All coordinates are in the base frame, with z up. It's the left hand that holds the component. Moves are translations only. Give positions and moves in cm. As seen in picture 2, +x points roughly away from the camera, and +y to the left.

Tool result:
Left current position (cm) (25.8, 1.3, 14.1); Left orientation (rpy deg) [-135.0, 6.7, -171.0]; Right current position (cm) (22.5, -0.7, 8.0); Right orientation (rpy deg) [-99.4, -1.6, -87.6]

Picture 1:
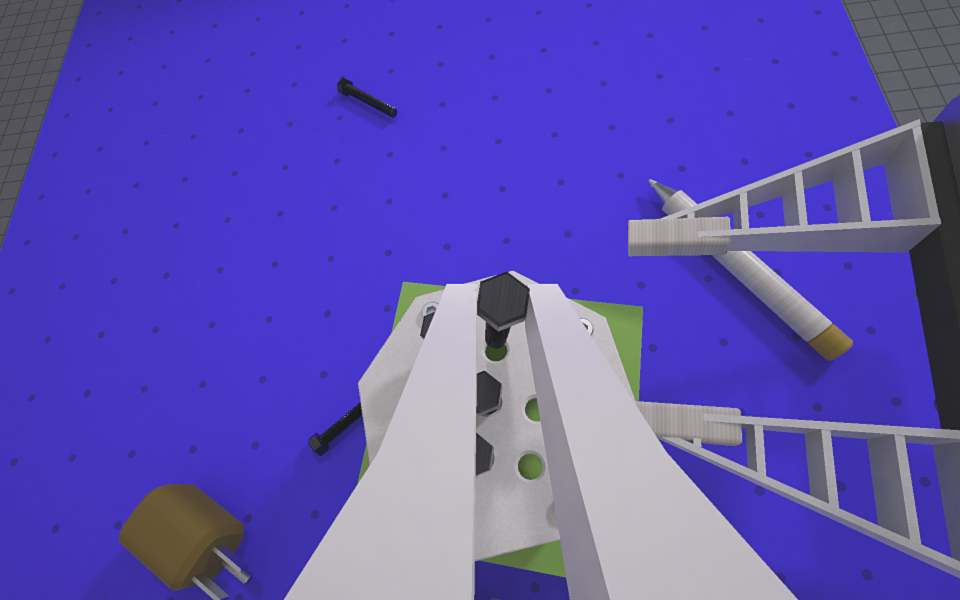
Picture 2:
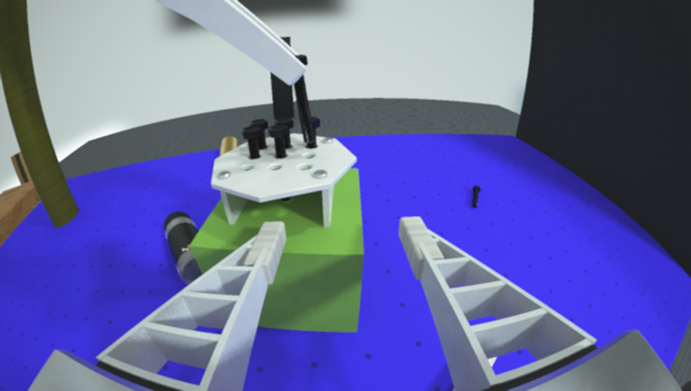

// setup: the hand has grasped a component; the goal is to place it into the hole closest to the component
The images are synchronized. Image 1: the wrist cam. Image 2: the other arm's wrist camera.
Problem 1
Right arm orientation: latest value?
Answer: [-99.4, -1.6, -87.6]
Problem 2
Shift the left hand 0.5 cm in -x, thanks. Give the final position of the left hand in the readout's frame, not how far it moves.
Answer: (25.3, 1.3, 14.1)
